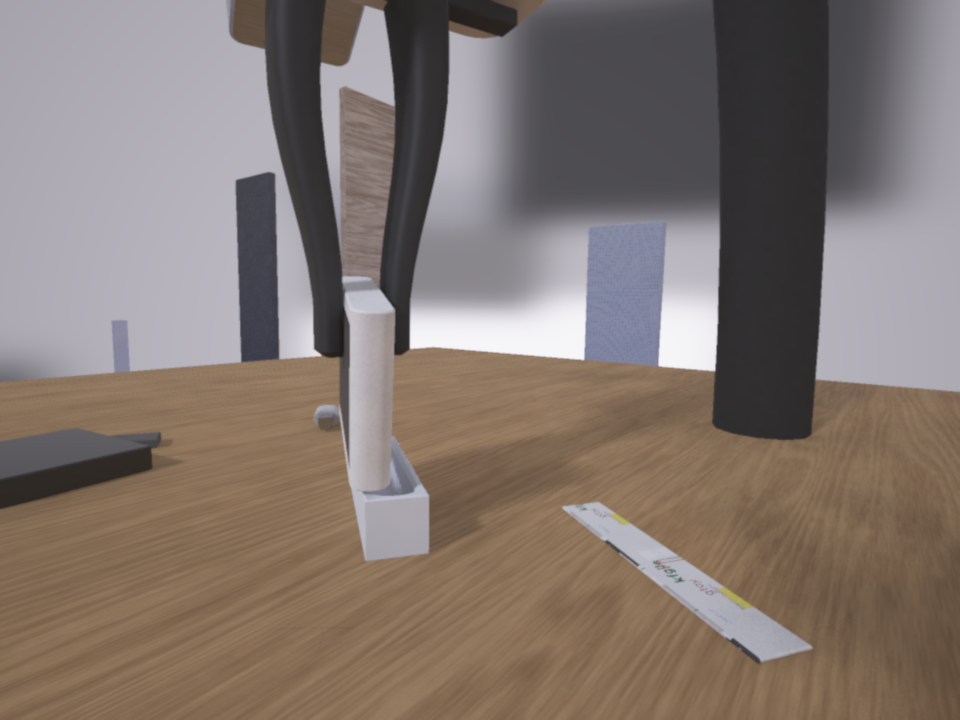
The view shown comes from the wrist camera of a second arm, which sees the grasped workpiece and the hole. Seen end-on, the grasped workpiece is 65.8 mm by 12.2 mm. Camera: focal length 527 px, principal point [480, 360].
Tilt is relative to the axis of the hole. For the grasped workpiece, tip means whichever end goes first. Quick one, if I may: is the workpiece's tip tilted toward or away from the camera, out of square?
Away
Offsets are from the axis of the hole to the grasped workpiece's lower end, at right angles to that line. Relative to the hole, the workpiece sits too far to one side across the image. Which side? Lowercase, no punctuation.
left
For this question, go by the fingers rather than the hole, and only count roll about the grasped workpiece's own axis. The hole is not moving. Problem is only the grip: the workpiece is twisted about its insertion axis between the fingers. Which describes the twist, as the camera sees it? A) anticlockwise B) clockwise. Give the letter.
B
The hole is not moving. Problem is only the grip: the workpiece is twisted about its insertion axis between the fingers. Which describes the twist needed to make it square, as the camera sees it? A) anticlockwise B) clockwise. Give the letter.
A
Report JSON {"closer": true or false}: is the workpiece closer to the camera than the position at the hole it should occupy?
{"closer": true}
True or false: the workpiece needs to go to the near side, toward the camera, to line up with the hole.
False
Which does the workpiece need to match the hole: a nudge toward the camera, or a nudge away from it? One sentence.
It needs a nudge away from the camera.
